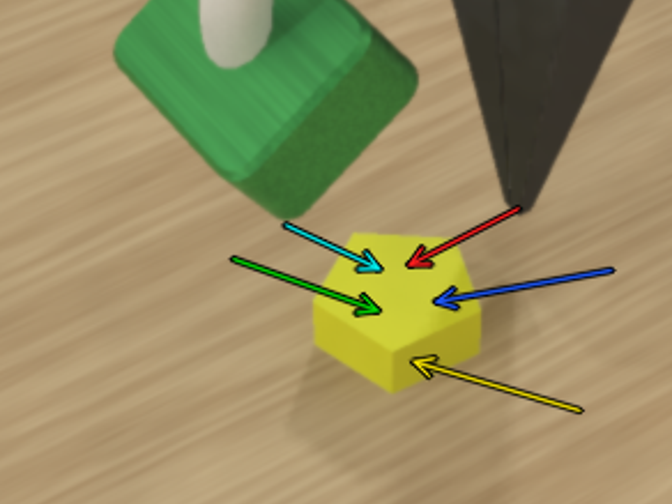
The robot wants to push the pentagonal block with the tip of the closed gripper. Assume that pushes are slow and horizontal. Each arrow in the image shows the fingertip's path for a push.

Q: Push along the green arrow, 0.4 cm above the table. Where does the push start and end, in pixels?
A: From (233, 259) to (377, 310)

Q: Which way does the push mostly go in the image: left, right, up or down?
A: right

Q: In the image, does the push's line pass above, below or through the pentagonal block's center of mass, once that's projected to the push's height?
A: Through it

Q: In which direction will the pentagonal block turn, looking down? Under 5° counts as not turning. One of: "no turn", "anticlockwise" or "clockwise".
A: no turn
